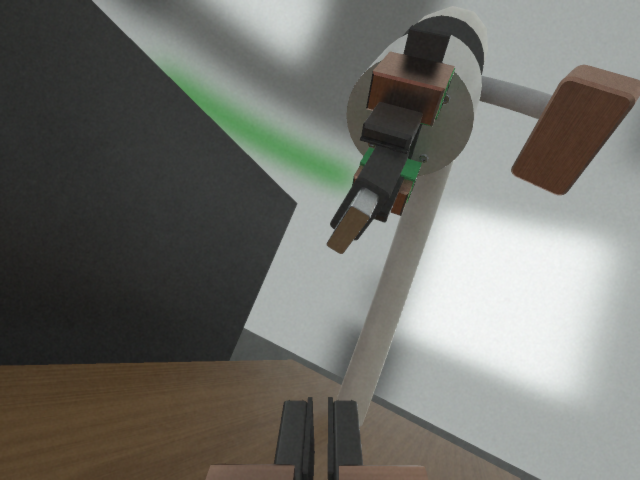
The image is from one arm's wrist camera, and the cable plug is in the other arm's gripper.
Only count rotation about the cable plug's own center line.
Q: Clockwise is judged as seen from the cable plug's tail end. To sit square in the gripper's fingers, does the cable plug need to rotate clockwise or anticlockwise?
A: Clockwise
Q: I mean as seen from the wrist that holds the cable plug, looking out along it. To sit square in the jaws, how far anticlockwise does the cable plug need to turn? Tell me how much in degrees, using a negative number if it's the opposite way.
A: -16.7
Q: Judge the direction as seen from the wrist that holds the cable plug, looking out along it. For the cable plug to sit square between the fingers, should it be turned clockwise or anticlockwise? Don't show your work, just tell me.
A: Clockwise
